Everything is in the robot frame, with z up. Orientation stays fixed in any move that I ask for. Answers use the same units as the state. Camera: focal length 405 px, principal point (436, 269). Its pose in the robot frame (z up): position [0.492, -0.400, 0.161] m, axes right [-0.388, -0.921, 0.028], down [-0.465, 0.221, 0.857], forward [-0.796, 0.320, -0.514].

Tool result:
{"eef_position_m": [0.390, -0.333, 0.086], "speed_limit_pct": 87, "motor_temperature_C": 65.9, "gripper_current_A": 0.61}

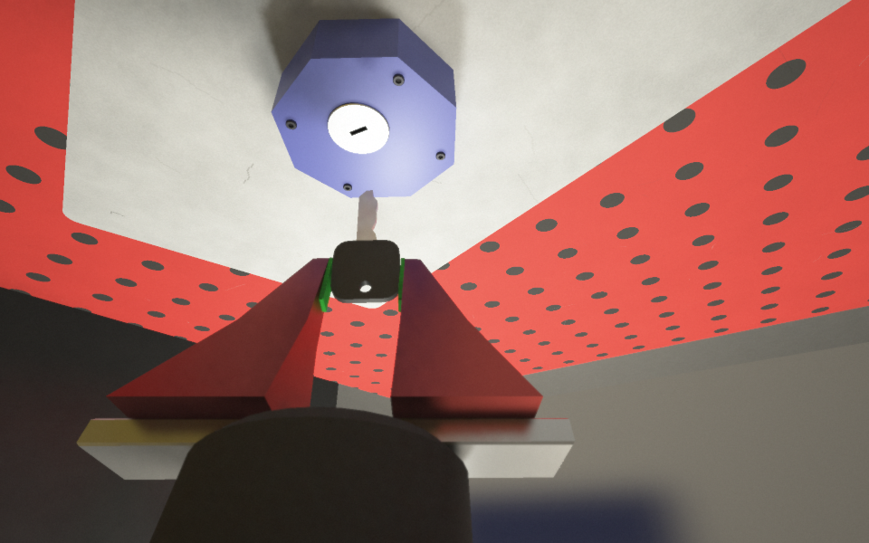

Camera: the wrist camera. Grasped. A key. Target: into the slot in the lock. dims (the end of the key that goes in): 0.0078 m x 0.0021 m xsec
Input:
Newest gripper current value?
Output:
0.61 A

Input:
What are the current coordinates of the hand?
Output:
[0.390, -0.333, 0.086]

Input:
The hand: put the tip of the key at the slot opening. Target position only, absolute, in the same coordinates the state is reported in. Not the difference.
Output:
[0.396, -0.329, 0.056]
